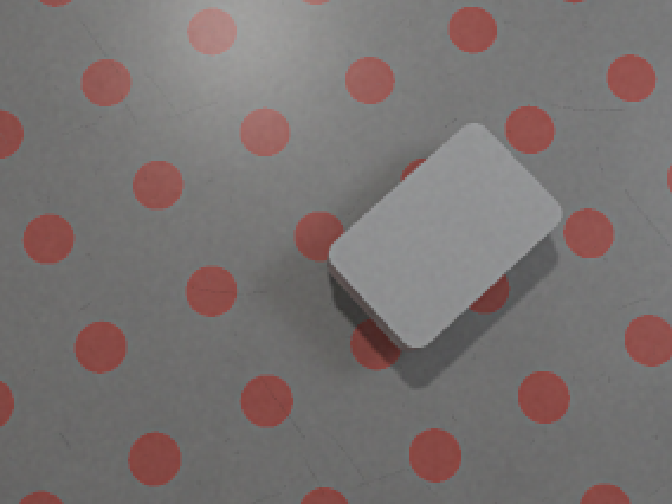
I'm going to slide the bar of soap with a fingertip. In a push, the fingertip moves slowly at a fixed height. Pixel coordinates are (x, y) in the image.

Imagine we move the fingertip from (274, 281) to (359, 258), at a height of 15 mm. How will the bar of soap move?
It slides along with almost no turn.
